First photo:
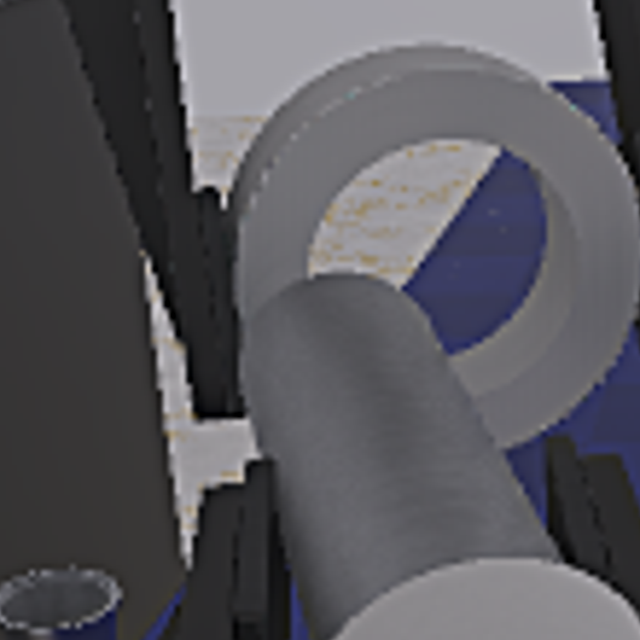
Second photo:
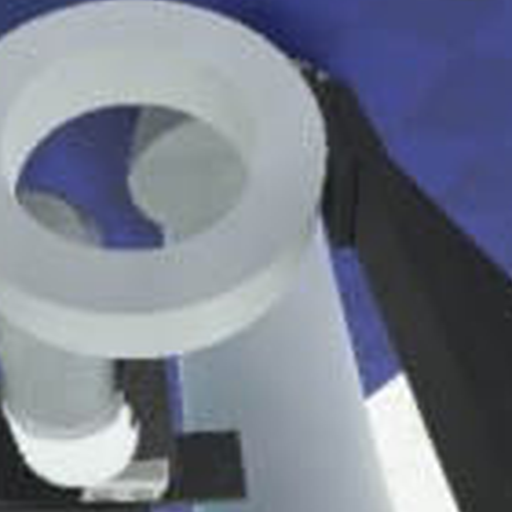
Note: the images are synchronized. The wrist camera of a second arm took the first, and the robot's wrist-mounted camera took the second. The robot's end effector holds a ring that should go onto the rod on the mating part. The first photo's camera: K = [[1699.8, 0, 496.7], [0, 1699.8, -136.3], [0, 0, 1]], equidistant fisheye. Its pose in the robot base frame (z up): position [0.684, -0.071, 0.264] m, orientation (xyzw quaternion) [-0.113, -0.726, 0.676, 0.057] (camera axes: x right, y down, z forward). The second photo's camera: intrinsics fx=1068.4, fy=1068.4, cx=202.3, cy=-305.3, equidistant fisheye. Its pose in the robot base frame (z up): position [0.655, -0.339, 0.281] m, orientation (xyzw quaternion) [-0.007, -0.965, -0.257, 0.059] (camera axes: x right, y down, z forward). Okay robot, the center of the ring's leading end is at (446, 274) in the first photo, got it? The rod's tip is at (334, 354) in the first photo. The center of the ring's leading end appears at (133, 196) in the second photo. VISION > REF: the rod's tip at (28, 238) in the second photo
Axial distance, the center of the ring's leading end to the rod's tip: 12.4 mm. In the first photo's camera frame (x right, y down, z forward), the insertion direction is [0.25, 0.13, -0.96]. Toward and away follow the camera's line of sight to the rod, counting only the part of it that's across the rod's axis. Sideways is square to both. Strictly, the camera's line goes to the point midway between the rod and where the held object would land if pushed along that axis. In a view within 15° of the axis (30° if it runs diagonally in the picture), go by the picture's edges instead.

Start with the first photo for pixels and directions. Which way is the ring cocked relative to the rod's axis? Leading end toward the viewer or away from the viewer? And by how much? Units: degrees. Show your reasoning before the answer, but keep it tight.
Leading end at (446, 274)
10 mm back along its center line: (424, 245)
If it were straight, that would be at (425, 241)
The difference has a component of 2.9 px away from the viewer
At about 8.64 px/mm, that's 2.9 / 8.64 = 0.3 mm
Its back end leans asin(0.3 / 10) = 2° that way, so its leading end points toward the viewer
Answer: toward, 2°
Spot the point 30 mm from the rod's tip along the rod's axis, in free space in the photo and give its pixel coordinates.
(291, 245)
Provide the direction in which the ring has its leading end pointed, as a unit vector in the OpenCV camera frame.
[0.26, 0.08, -0.96]
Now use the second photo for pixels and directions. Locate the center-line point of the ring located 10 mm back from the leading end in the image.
(129, 149)
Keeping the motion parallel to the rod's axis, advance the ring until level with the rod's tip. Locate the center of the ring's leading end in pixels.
(135, 242)
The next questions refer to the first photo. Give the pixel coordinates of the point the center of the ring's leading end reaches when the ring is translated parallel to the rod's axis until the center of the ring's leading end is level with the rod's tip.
(474, 321)
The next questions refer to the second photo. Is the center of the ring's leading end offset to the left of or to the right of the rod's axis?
right
